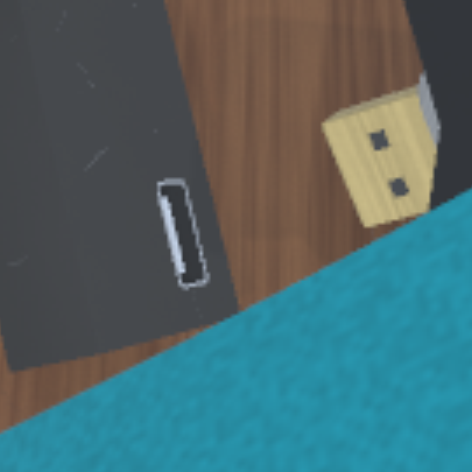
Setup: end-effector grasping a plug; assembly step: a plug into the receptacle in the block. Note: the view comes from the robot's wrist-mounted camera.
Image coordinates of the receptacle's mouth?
[182, 233]
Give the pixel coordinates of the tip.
[349, 169]
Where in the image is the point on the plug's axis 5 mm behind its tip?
[390, 157]
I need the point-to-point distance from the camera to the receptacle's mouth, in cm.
15.6 cm
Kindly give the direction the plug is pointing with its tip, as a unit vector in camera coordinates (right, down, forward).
[-0.76, 0.27, 0.59]
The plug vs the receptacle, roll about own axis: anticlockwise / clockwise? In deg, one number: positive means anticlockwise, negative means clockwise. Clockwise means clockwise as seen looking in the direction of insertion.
18
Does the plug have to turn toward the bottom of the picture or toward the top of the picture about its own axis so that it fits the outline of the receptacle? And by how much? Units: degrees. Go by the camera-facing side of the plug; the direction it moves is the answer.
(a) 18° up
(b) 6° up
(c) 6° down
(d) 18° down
a
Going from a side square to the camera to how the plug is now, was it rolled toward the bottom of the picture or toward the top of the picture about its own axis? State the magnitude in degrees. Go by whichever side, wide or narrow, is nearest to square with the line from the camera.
14° down
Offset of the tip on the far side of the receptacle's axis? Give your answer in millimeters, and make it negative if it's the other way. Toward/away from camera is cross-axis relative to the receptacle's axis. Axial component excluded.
-9.7
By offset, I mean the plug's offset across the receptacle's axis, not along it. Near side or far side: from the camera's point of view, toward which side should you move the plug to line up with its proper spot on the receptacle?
Far side
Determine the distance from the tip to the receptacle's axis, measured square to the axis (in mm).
9.8
